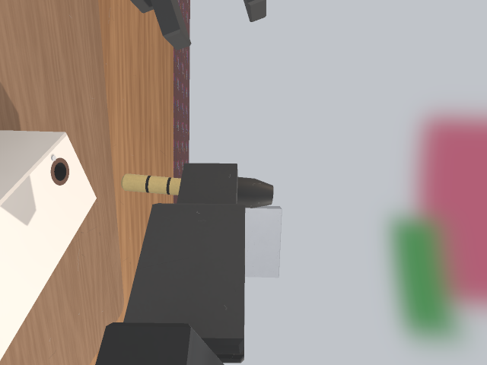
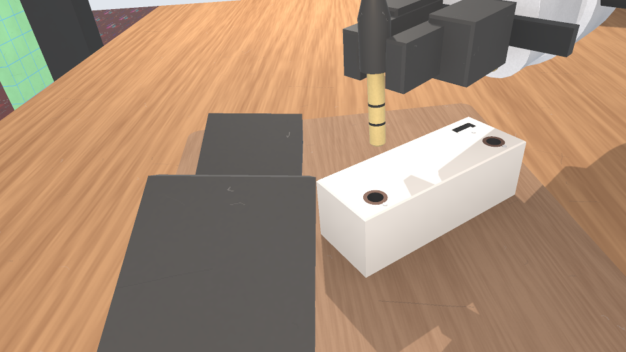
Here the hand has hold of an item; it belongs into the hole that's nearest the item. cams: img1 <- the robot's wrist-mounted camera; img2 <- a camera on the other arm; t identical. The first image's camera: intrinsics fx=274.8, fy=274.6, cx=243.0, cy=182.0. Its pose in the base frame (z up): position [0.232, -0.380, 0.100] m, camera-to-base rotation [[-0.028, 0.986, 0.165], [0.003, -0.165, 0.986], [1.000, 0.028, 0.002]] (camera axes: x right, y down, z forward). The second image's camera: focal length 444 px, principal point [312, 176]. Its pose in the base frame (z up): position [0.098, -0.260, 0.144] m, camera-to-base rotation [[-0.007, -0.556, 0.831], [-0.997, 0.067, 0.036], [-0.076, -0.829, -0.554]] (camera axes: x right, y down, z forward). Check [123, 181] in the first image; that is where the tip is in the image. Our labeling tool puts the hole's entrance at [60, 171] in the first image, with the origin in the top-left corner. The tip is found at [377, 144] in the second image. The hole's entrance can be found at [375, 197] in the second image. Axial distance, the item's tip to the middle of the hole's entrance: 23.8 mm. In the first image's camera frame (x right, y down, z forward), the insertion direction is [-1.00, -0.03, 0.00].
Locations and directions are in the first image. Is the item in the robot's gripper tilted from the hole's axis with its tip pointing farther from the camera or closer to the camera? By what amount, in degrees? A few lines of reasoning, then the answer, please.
If it were straight, the item would be seen about 67° from end-on
It's seen about 69° from end-on
Its rear end leans 69 - 67 = 2° farther from the camera, so its tip points closer to the camera
Answer: 2° closer

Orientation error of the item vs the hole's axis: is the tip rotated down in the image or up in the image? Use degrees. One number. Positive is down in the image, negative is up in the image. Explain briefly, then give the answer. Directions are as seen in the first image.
Tip at [123, 181]
50 mm back along its center line: [258, 193]
If it were straight, that would be at [259, 185]
The difference has a component of 8.2 px down in the image
At about 2.69 px/mm, that's 8.2 / 2.69 = 3.0 mm
Its rear end leans asin(3.0 / 50) = 3° that way, so its tip points up in the image
Answer: -3
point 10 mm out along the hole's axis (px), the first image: [87, 172]
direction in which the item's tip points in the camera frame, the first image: [-1.00, -0.09, -0.04]
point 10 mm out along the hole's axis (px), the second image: [375, 177]
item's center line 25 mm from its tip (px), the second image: [375, 82]
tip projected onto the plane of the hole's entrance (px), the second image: [377, 192]
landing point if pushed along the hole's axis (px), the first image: [58, 180]

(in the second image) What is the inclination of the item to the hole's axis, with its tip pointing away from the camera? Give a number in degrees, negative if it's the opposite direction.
-4

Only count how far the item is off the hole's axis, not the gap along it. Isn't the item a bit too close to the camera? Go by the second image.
No

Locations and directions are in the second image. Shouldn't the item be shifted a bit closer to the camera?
Yes
